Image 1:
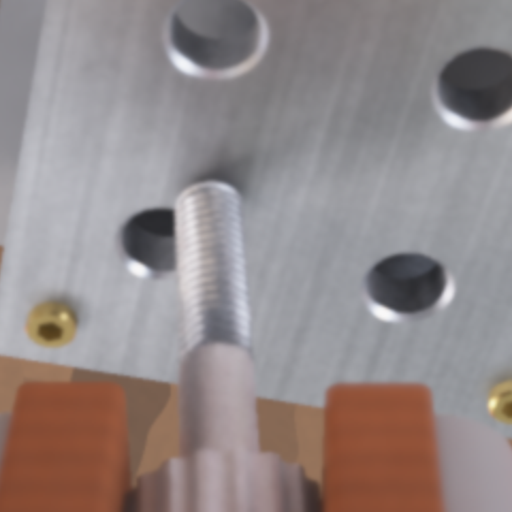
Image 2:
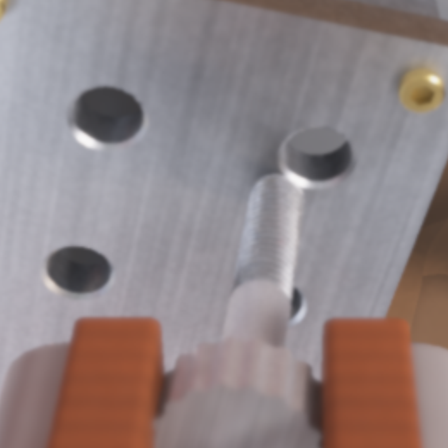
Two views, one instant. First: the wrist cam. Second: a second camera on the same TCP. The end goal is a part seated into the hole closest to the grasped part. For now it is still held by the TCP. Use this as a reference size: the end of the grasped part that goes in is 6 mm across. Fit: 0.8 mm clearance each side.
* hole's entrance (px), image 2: (317, 158)
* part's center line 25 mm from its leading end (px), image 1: (219, 448)
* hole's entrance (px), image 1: (162, 244)
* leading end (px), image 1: (209, 205)
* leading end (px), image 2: (277, 195)
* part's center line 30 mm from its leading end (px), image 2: (244, 400)
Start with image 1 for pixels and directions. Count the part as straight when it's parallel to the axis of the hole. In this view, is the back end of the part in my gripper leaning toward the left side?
No
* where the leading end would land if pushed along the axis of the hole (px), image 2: (277, 192)
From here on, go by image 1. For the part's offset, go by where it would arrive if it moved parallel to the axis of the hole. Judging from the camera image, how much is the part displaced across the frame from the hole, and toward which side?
3.7 mm toward the right
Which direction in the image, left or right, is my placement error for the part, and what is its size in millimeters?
Right, 3.7 mm
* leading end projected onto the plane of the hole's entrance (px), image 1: (209, 201)
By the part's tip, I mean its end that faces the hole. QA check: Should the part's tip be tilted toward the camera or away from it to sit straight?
The tip should be tilted 5° away from the camera.
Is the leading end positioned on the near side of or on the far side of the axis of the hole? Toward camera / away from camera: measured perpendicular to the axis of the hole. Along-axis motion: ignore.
near side
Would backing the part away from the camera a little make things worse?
No
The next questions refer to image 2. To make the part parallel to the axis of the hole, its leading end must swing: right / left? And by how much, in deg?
left, 5°
